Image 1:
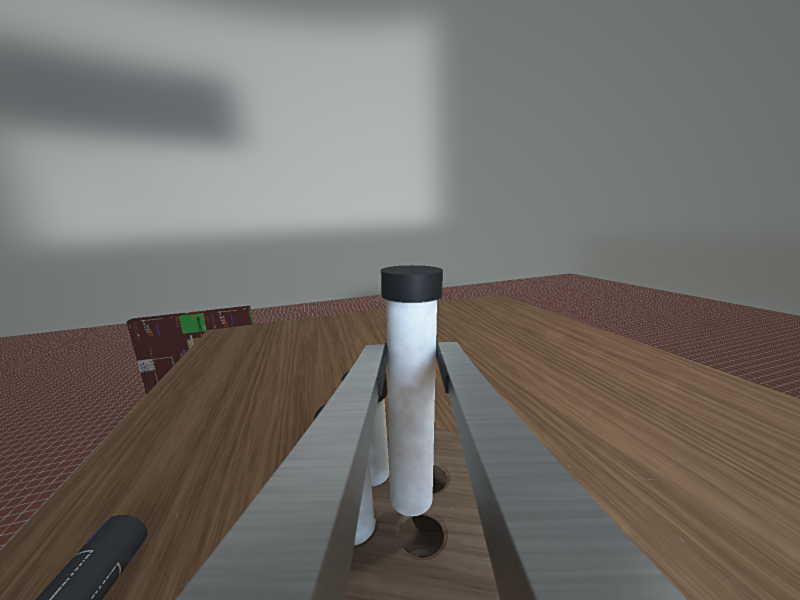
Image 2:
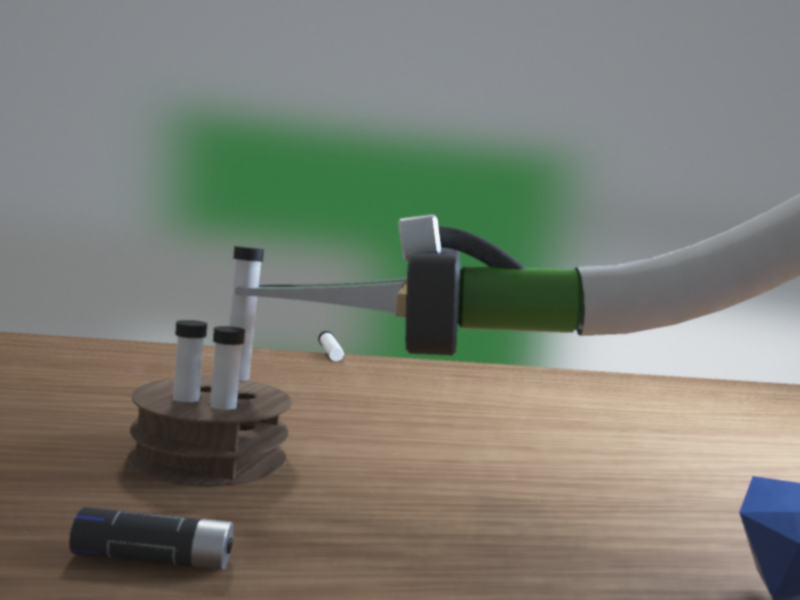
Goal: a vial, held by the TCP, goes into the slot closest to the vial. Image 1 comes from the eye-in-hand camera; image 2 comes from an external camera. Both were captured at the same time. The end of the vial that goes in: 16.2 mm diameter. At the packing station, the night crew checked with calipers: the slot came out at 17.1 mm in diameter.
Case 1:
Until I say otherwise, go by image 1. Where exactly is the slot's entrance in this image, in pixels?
x=421, y=532

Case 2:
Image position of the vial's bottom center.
x=411, y=498

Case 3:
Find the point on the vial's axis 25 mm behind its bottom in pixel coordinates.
x=411, y=443

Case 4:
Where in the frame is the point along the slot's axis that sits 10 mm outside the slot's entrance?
x=420, y=511

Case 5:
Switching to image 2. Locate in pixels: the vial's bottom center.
x=236, y=379

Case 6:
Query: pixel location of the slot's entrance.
x=243, y=395

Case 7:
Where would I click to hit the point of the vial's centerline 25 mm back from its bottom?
x=240, y=342

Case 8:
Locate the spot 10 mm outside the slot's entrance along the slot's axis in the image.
x=244, y=380

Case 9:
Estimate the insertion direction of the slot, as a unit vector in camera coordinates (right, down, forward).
[-0.11, 0.99, 0.12]

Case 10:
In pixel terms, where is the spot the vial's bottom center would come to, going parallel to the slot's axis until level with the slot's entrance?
x=235, y=395

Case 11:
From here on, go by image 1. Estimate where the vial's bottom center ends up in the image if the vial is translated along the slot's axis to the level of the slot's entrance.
x=412, y=521

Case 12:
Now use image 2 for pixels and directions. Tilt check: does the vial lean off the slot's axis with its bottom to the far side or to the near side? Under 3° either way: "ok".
ok

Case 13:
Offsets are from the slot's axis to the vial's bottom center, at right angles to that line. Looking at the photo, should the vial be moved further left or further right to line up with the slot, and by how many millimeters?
Further right, 5 mm

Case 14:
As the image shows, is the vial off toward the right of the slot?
No

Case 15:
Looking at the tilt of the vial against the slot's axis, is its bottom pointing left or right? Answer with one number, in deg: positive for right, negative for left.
-1

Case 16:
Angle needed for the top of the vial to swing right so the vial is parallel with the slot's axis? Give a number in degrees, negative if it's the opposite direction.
-1

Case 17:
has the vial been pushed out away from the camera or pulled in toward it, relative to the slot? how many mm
pulled in toward the camera, 2 mm

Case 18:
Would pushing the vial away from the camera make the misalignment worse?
No

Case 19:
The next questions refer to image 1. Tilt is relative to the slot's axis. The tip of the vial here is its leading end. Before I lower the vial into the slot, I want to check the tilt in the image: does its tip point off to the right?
No
